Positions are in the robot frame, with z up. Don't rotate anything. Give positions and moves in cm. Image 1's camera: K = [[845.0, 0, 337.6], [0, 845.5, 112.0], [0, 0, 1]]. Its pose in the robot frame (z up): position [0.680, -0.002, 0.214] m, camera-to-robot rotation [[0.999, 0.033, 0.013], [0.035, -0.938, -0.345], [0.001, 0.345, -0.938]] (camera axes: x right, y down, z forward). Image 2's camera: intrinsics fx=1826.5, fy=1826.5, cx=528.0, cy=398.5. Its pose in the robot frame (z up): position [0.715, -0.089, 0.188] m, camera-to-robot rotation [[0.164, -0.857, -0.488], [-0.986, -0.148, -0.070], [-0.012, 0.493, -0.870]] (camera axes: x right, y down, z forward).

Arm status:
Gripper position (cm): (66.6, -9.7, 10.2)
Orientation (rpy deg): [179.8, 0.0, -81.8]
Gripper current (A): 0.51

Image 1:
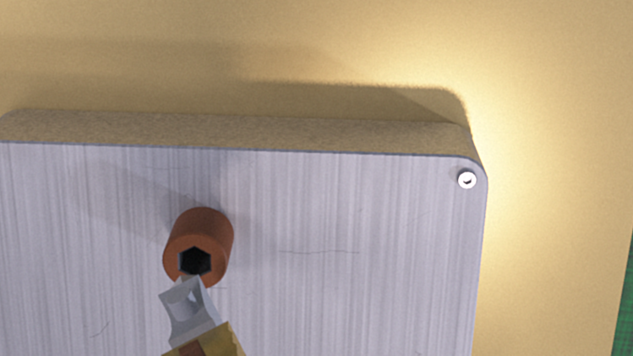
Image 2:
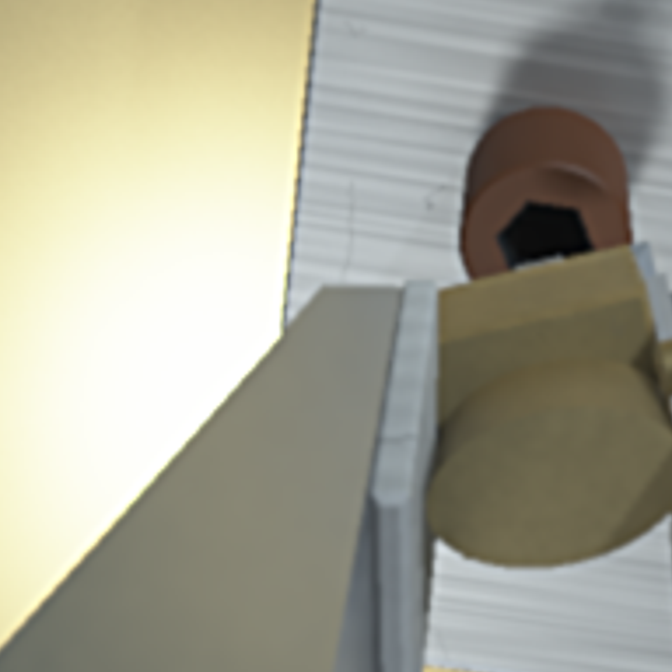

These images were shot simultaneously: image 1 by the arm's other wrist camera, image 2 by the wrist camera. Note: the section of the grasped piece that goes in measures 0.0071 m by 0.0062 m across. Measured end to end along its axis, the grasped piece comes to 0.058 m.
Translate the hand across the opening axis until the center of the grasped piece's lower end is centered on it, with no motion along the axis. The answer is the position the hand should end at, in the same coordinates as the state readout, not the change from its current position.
(66.6, -9.7, 10.2)
